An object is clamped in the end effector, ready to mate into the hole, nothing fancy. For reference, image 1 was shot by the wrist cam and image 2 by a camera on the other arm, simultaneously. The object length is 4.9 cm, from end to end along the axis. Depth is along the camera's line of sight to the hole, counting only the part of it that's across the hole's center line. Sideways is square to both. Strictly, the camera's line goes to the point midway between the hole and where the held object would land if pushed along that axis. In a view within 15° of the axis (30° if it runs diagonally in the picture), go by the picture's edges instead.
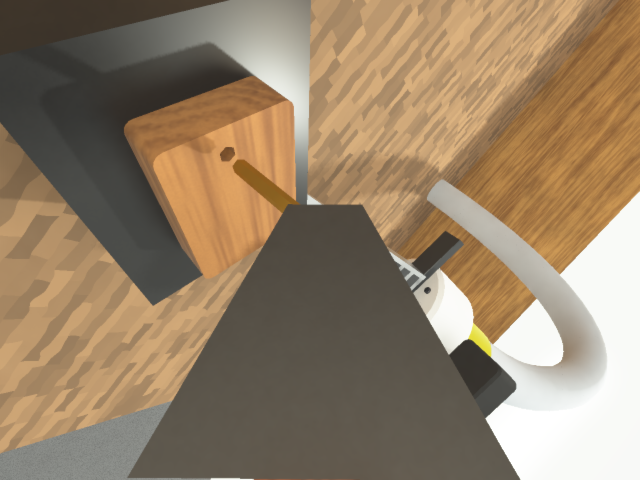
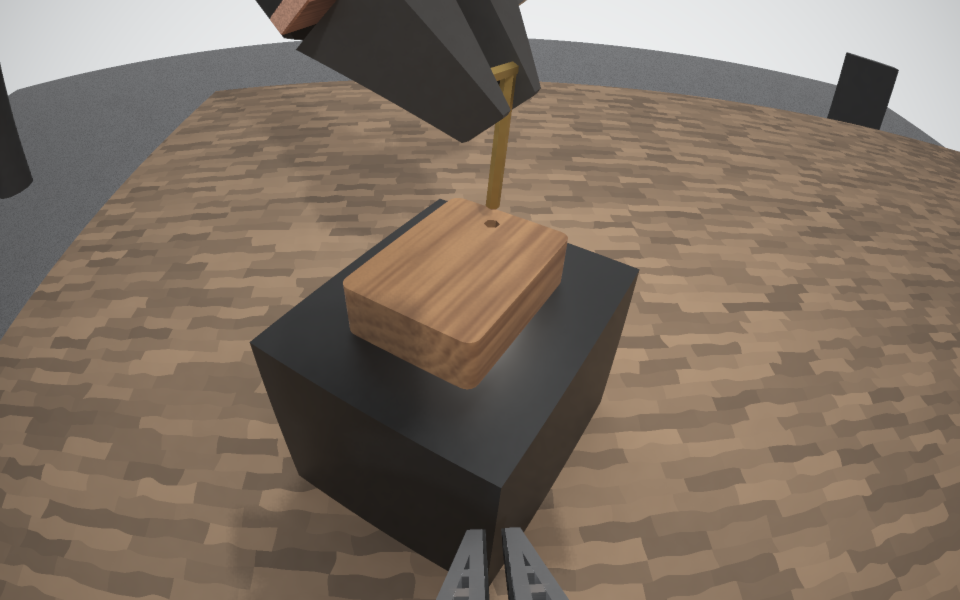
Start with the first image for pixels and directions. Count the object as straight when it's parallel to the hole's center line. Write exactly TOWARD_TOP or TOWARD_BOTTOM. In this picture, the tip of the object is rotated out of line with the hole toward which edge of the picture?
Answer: TOWARD_BOTTOM

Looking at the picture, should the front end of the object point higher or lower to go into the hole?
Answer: higher

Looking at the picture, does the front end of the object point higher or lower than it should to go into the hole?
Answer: lower

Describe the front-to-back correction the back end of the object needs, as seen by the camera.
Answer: Leaning away from the camera

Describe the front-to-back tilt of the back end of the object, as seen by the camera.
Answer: Leaning toward the camera

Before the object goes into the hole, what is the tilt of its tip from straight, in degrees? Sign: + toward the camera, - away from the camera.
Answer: -4°
